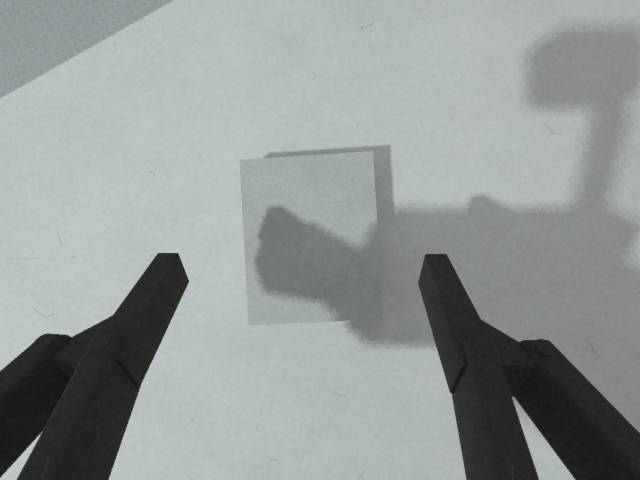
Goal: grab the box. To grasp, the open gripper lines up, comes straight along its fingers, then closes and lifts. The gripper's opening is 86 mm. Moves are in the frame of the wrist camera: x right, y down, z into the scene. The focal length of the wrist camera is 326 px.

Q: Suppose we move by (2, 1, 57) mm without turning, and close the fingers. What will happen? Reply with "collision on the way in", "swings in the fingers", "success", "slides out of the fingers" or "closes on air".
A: success
